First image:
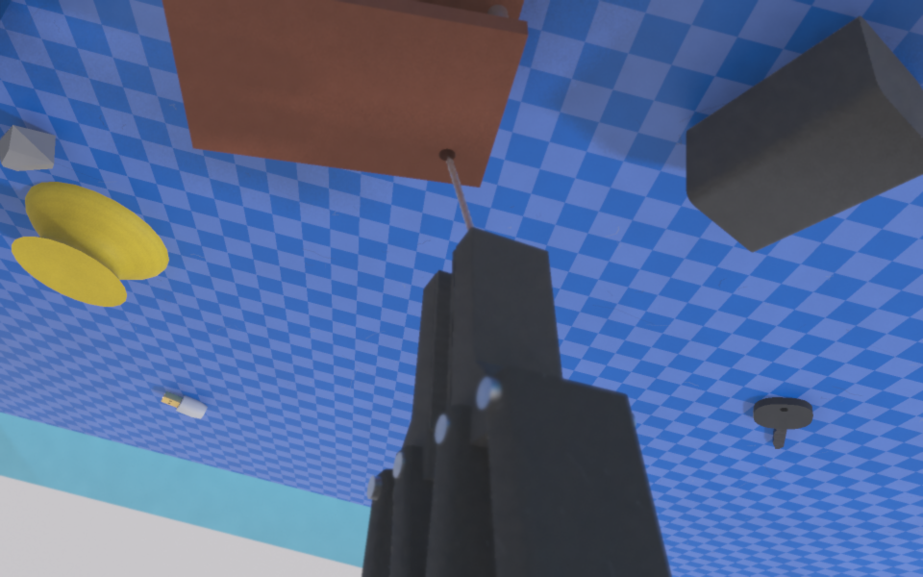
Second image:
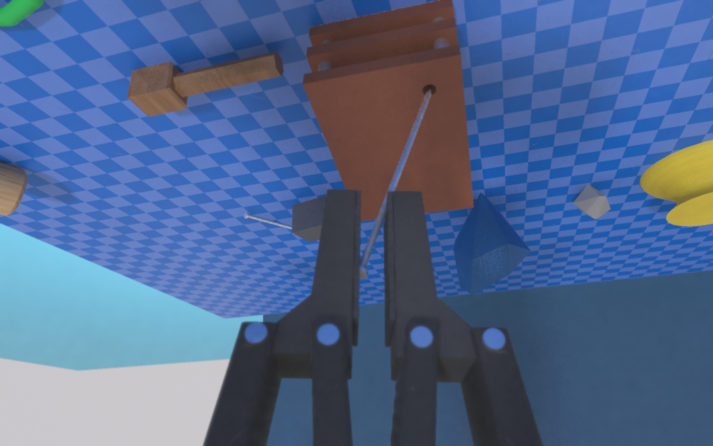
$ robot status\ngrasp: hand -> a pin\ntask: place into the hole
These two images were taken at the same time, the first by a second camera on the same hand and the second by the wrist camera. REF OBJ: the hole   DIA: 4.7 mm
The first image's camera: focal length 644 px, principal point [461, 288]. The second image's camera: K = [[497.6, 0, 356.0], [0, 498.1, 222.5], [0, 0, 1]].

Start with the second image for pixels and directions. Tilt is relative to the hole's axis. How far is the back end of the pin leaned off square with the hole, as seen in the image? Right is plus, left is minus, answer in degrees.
-16°

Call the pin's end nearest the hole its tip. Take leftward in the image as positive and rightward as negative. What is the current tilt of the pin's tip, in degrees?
-16°

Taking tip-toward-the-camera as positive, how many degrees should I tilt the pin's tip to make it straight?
7 degrees

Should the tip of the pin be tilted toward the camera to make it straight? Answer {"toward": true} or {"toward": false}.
{"toward": true}
